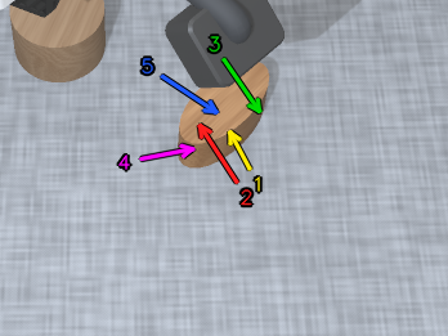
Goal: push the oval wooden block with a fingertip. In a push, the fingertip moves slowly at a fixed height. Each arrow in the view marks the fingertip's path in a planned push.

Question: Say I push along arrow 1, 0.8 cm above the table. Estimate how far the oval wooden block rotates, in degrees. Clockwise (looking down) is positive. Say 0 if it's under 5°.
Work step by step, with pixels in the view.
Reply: The push goes from (249, 168) to (230, 132).
In the view, it goes mostly up.
The center of mass is at (223, 114). Projected to the push's height, it's at (222, 120).
The push's line passes through the center of mass.
Pushing up, through the center of mass, slides it with almost no turn.
Answer: 0
